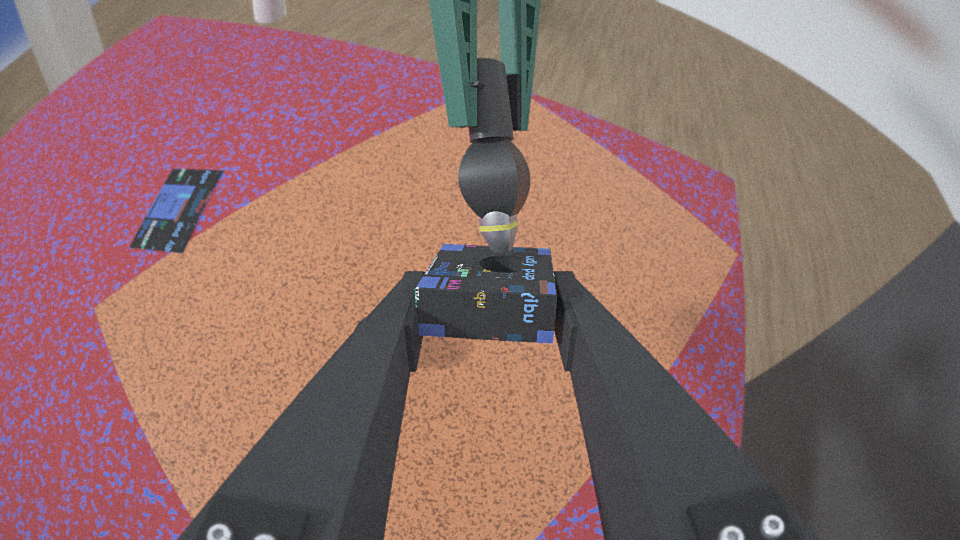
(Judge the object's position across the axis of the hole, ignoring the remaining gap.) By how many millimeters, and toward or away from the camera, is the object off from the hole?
4 mm away from the camera.
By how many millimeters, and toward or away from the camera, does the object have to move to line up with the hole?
4 mm toward the camera.
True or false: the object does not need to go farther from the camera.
True
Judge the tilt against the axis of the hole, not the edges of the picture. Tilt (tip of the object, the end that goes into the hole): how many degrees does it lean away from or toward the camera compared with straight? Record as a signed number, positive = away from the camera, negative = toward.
-10°
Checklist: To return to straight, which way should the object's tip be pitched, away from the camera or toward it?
The tip should be pitched 10° away from the camera.
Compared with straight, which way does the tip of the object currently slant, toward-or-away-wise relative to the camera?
Toward the camera
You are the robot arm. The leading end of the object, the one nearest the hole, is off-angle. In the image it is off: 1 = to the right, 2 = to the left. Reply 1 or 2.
1
